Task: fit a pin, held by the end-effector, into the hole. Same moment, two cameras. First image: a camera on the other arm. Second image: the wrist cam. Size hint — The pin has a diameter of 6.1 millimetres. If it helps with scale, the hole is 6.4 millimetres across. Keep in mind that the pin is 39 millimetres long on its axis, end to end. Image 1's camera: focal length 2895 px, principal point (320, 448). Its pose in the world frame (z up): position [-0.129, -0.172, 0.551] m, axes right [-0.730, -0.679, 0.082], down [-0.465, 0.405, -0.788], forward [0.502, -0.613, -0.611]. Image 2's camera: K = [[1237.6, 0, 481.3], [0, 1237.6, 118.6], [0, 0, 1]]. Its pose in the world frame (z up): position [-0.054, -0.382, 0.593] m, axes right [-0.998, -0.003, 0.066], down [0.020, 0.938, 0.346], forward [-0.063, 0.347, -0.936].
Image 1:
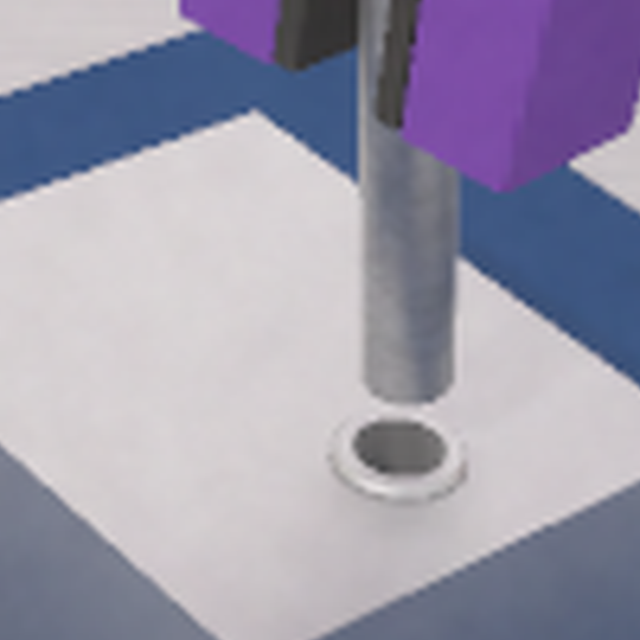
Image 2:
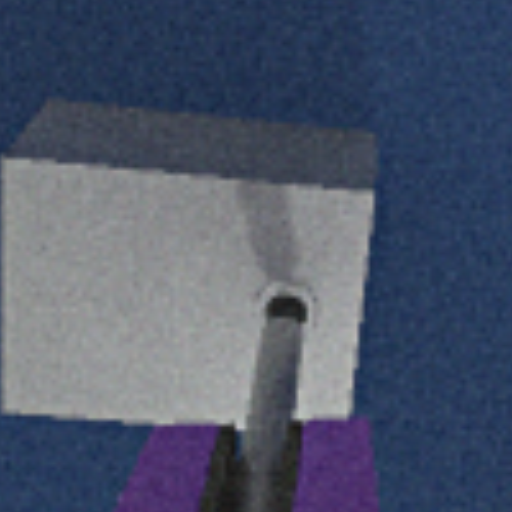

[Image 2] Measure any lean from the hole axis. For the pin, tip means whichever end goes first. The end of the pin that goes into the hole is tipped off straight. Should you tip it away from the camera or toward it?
away

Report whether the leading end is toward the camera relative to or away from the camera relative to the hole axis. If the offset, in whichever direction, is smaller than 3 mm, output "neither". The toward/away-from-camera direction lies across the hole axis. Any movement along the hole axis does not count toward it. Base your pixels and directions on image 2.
neither
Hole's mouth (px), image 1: (399, 447)
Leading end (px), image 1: (408, 375)
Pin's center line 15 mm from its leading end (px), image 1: (409, 194)
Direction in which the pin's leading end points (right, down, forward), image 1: [0.02, 0.73, 0.68]
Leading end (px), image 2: (282, 334)
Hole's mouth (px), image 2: (285, 313)
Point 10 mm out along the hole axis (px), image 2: (279, 349)
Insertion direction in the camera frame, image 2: [-0.07, -0.35, 0.94]
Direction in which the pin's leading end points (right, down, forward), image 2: [-0.05, -0.47, 0.88]
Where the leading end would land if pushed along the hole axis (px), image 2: (285, 313)
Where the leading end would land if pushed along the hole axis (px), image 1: (399, 448)
